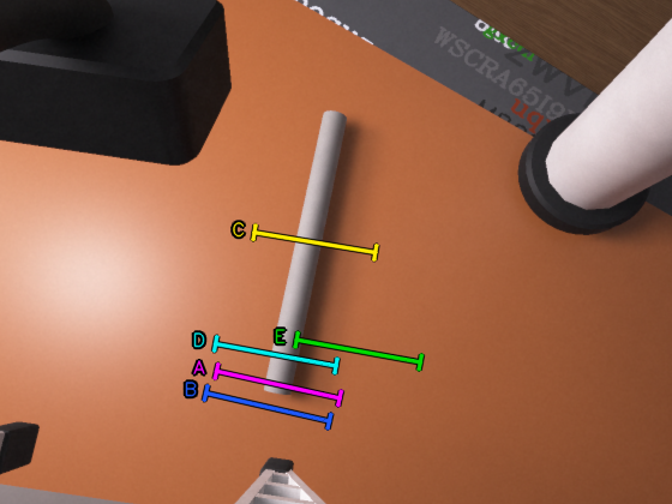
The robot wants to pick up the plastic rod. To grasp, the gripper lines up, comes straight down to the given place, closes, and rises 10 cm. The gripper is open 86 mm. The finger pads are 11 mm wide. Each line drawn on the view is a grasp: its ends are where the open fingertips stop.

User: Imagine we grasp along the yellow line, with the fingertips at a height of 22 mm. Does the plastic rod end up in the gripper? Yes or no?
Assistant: No
